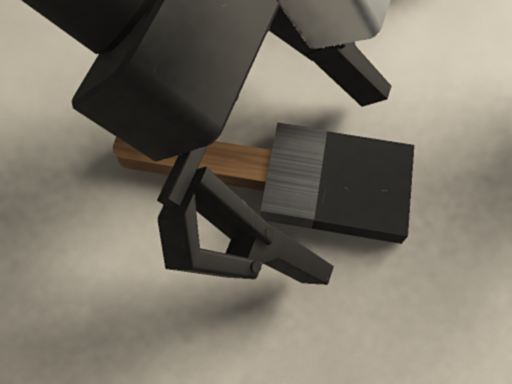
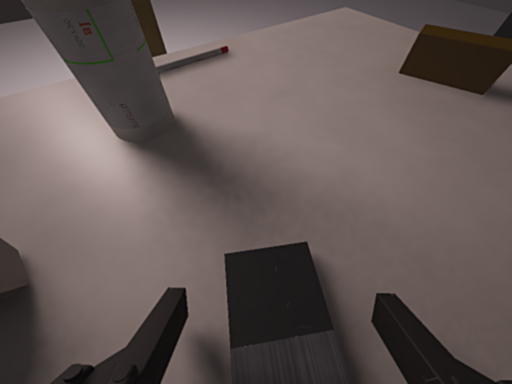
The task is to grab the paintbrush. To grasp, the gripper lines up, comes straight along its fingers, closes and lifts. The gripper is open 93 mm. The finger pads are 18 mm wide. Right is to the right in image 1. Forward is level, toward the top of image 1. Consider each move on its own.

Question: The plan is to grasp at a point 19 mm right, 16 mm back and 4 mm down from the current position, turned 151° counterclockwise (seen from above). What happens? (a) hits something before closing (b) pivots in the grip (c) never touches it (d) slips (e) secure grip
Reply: d

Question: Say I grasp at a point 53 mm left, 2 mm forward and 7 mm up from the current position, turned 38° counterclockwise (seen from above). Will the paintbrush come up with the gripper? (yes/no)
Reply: no

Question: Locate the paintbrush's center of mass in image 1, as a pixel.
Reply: [286, 173]

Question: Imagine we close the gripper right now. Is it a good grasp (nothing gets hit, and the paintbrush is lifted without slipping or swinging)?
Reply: Yes.

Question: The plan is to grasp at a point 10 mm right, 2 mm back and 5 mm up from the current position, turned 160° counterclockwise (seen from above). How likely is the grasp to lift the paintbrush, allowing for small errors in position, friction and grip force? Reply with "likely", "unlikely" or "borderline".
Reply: borderline

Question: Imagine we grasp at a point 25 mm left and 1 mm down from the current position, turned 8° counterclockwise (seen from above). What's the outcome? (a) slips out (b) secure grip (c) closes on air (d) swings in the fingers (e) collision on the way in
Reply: b

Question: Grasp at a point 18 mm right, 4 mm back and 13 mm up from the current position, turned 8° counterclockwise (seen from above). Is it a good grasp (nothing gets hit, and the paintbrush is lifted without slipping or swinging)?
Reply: No

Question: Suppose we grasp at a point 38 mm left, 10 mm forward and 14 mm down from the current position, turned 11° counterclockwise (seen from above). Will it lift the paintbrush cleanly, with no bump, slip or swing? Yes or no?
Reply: No

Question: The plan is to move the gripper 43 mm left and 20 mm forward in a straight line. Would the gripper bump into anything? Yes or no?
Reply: No

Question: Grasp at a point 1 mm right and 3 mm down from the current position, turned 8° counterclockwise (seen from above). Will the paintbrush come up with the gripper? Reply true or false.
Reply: true

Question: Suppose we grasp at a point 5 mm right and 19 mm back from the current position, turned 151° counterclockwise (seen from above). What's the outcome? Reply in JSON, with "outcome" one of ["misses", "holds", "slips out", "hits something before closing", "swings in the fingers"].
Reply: {"outcome": "slips out"}

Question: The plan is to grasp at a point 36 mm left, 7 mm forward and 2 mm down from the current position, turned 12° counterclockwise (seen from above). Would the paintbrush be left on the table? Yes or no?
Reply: No

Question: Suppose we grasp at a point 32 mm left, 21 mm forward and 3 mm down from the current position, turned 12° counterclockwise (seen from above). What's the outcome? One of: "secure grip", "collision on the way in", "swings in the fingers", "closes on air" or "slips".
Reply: secure grip

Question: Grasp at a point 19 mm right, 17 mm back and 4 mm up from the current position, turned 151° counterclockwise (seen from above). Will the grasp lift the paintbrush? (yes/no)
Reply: no
